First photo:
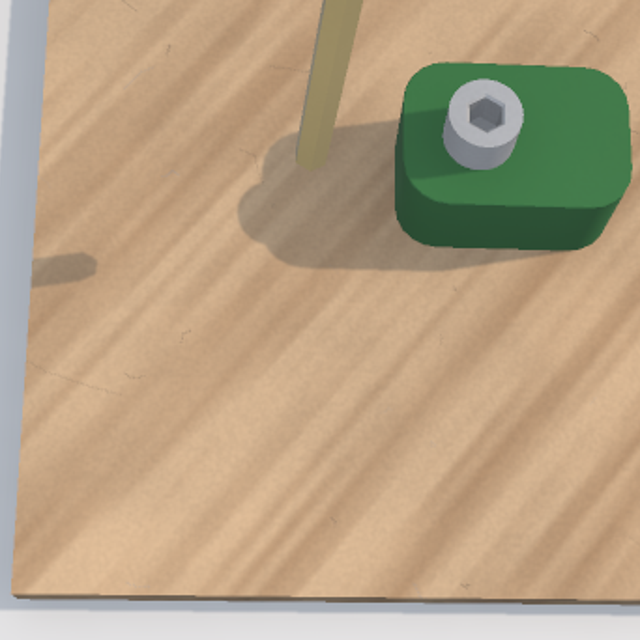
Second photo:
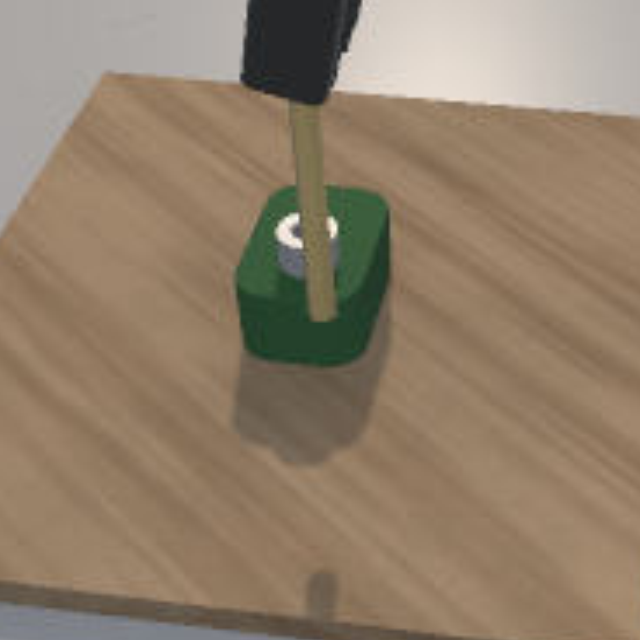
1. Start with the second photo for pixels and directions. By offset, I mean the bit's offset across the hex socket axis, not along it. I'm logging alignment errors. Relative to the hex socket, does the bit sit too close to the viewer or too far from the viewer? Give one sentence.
It sits too close to the viewer.

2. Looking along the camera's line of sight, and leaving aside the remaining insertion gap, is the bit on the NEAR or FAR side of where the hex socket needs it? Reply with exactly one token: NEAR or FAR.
NEAR

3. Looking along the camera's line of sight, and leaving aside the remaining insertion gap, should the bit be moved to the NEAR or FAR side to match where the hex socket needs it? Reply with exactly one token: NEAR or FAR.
FAR

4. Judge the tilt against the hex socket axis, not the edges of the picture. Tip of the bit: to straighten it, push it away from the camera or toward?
Away

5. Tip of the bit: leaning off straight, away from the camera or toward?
Toward

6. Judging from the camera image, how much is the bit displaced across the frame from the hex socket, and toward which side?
1.3 mm toward the right

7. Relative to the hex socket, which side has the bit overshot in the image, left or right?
Right

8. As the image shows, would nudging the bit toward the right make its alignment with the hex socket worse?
Yes
